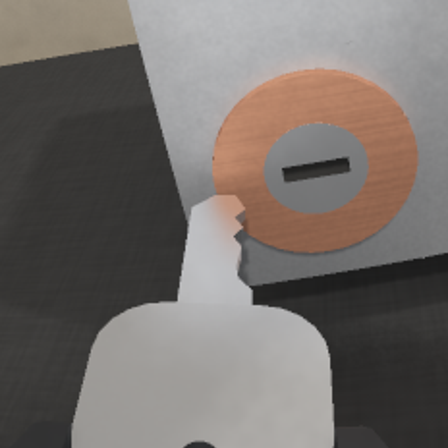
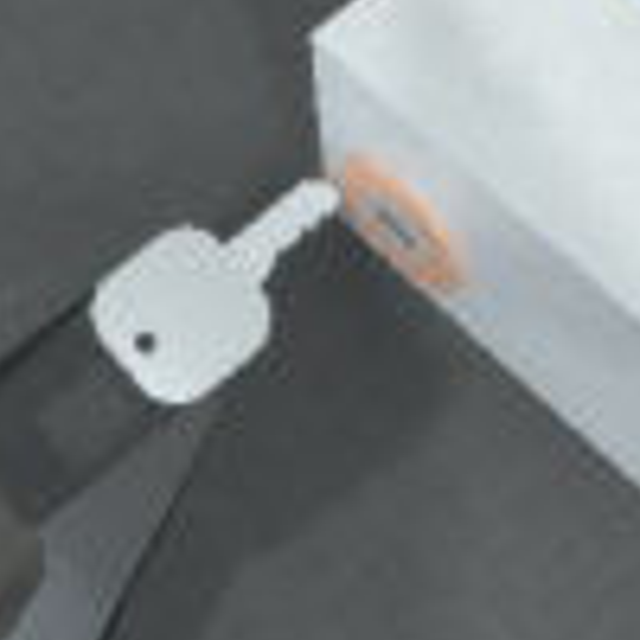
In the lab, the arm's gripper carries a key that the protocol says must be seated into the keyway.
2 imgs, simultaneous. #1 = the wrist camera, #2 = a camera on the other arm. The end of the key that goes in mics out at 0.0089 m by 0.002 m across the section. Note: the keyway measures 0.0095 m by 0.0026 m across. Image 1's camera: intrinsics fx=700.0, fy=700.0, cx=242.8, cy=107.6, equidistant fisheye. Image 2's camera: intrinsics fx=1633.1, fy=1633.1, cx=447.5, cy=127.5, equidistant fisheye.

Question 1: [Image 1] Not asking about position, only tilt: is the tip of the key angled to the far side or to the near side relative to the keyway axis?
near side

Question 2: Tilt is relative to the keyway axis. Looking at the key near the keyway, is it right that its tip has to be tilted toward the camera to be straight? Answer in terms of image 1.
No

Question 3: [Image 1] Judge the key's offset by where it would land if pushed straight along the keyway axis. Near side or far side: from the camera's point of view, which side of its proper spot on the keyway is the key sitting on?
Far side

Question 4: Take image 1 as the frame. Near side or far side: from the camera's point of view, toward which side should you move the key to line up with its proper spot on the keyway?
Near side

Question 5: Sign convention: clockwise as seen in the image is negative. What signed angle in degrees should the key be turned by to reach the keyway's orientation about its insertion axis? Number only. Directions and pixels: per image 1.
11

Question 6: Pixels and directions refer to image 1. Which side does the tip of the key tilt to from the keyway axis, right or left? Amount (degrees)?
3° right

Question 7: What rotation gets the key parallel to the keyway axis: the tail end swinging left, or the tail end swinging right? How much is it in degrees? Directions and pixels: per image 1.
3° right
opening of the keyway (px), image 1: (316, 169)
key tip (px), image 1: (225, 200)
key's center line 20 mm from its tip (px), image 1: (215, 304)
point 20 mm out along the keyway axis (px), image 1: (331, 256)
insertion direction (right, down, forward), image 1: [0.00, -0.43, 0.90]
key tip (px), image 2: (334, 191)
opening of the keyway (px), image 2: (396, 228)
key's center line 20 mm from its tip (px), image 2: (246, 263)
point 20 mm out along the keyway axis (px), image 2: (311, 303)
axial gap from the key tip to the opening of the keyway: 2.1 mm
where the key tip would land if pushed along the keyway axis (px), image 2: (343, 183)
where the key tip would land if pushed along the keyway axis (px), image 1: (226, 192)
